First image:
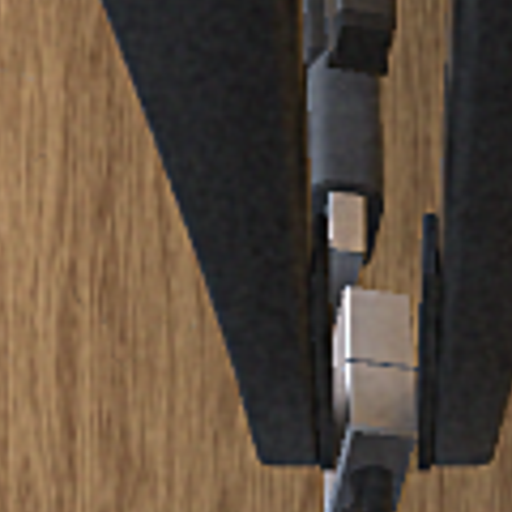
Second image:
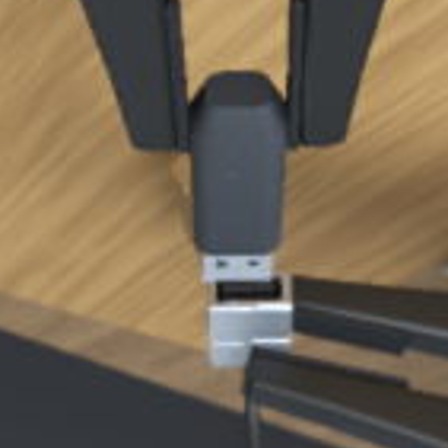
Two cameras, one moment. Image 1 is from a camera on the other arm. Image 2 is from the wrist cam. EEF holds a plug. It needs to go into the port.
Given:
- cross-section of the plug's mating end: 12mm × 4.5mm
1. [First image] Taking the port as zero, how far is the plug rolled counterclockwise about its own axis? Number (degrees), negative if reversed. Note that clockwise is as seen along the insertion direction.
0.0
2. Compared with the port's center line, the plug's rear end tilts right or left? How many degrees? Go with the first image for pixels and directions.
Right, 1.3°
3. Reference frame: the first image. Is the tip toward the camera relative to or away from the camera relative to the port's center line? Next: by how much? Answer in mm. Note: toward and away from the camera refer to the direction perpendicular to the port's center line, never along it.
Away, 1.4 mm
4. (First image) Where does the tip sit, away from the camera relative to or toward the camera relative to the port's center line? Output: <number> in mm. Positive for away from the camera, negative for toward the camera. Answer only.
1.4
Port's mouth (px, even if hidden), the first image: [366, 339]
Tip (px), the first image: [338, 288]
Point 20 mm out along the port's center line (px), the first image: [362, 239]
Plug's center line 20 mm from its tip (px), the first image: [340, 193]
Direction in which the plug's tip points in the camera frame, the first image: [0.01, 0.74, -0.68]
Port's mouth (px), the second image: [248, 289]
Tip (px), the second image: [236, 270]
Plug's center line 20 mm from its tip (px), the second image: [237, 204]
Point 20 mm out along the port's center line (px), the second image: [247, 230]
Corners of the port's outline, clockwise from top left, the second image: [215, 278], [281, 277], [282, 299], [215, 301]
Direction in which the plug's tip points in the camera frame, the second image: [-0.01, 0.58, 0.82]
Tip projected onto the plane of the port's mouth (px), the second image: [238, 303]
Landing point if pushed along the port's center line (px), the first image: [340, 349]
